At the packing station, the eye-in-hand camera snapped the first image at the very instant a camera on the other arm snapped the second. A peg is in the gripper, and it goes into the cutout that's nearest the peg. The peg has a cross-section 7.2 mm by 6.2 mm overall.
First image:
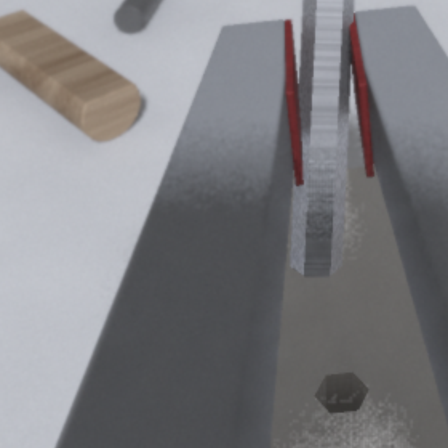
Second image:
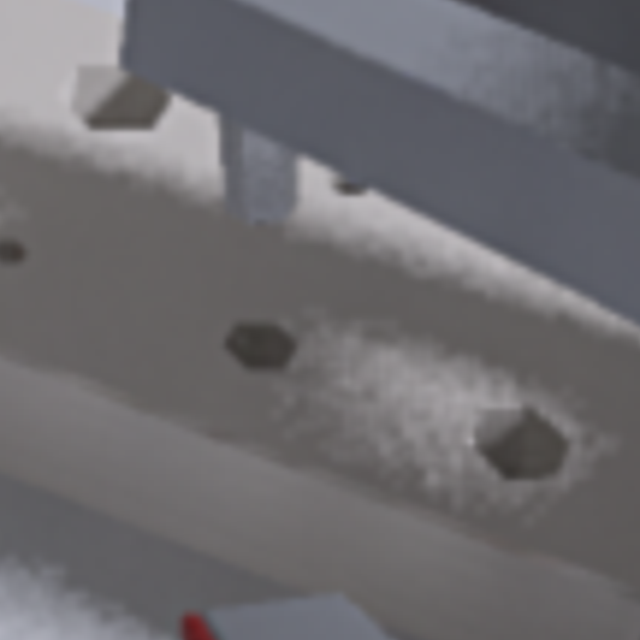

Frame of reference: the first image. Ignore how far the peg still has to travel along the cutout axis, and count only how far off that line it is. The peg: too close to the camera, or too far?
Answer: Too far

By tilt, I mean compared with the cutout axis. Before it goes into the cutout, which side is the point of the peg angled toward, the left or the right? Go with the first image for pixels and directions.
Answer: It's angled toward the left.

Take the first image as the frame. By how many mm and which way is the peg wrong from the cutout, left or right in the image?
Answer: 3.2 mm left

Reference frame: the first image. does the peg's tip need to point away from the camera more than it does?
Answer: yes

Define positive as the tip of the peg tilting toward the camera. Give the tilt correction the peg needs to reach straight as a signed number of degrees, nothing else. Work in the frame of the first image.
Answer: -16
